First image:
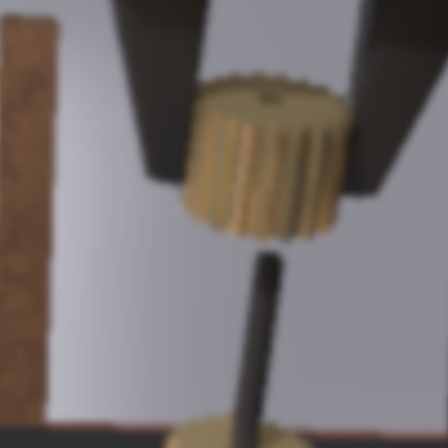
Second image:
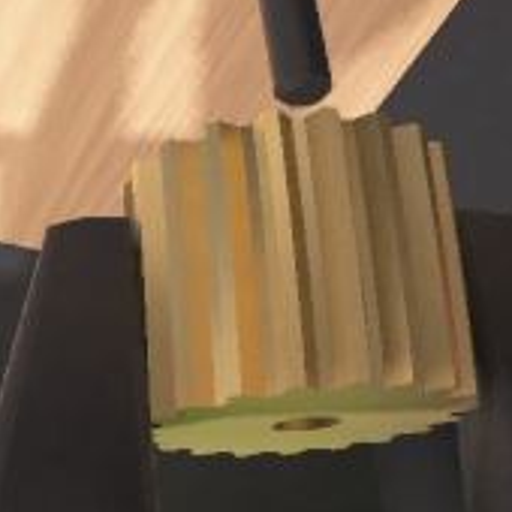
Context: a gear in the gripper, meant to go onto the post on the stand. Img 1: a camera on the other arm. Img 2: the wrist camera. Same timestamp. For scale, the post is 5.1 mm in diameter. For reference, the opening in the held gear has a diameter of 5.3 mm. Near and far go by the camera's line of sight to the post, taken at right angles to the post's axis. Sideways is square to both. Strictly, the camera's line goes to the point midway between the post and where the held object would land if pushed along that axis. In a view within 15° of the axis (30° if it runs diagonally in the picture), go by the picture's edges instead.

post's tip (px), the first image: [270, 254]
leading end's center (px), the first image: [258, 209]
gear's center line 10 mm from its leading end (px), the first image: [265, 153]
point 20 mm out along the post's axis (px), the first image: [286, 141]
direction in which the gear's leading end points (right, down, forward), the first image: [-0.07, 0.93, 0.36]
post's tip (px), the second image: [304, 96]
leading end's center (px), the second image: [284, 180]
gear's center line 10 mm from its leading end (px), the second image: [297, 302]
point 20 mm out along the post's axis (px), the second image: [339, 329]
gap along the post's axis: 7.8 mm
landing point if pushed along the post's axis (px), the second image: [271, 94]
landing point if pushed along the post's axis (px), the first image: [252, 252]
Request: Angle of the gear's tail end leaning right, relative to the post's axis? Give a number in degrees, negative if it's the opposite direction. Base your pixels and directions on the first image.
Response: 0
